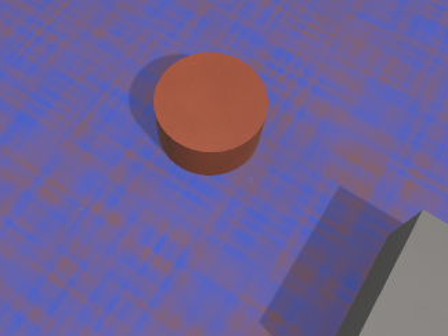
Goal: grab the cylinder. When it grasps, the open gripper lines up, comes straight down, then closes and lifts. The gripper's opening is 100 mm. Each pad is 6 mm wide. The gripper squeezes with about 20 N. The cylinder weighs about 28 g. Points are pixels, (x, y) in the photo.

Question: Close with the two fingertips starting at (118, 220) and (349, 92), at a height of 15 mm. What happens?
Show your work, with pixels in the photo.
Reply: Way in: clear.
The fingers overlap it by 8 mm from their tips.
They meet a corner or a slope.
That's too steep for friction to hold.
Answer: It slips out as the fingers close.
